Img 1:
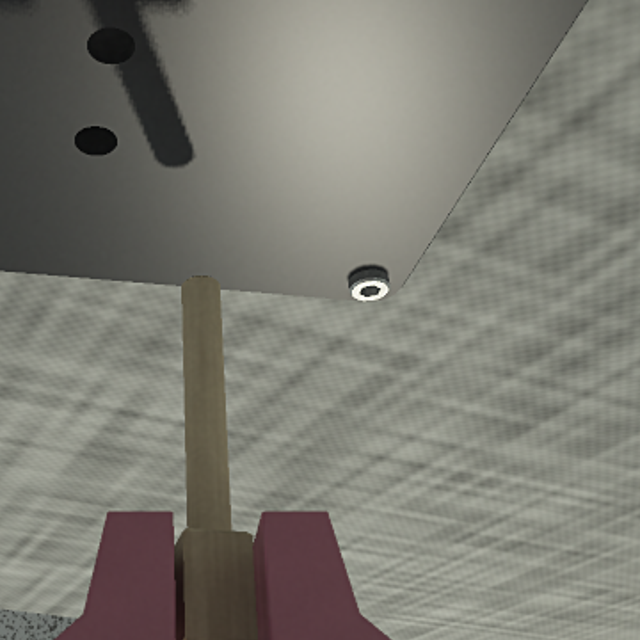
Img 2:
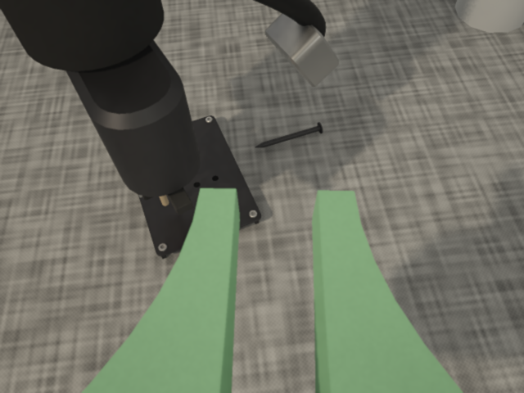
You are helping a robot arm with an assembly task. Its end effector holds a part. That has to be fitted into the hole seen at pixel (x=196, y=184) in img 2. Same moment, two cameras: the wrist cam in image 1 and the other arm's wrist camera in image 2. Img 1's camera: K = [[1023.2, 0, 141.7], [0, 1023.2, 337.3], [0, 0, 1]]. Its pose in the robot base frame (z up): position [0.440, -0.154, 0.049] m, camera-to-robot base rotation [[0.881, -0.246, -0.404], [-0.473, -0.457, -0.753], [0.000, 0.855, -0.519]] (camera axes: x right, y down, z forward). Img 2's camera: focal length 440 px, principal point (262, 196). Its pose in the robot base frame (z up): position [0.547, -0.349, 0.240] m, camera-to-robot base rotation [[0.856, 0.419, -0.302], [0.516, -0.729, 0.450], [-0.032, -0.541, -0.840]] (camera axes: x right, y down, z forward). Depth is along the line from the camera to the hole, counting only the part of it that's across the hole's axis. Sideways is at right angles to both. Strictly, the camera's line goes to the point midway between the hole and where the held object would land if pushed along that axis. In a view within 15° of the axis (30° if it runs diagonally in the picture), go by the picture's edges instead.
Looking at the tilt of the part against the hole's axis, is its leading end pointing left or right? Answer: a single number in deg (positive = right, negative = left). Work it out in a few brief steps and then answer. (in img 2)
Leading end at (165, 203)
10 mm back along its center line: (162, 195)
If it were straight, that would be at (162, 195)
The difference has a component of 0.0 px left
At about 1.49 px/mm, that's 0.0 / 1.49 = 0.0 mm
Its tail end leans asin(0.0 / 10) = 0° that way
Answer: 0

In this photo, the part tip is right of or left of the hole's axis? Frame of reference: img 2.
Left

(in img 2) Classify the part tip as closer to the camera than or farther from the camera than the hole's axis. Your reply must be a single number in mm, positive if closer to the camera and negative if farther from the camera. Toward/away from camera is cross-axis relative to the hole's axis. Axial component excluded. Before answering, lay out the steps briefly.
Img 2: leading end at (165, 203), hole at (196, 184)
Img 1: leading end at (200, 284), hole at (111, 46)
Let g be the gap along the axis, d the offset away from img 2's camera, and s the offset to the right in img 2
s ≈ -25.5 mm
In img 2 it looks -6.9 mm out along the axis: 0.58 g + 0.81 d + 0.05 s = -6.9
In img 1 it looks 27.5 mm out along the axis: 0.68 g - 0.09 d - 0.73 s = 27.5
Solving: g = 11.1 mm, d = -14.9 mm
Answer: +14.9
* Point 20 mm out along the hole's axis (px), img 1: (107, 196)
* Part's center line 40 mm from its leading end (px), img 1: (212, 610)
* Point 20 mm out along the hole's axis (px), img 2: (192, 168)
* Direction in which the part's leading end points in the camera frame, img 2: [0.03, 0.54, 0.84]
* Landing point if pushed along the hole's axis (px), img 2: (169, 211)
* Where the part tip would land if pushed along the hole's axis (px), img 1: (198, 211)

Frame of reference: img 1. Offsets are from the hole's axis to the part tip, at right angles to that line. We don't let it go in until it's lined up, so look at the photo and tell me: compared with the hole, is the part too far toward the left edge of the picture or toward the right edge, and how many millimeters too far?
Toward the right edge, 9.8 mm

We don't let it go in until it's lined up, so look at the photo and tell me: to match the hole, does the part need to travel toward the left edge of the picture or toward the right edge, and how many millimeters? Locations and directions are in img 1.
Toward the left edge, 9.8 mm
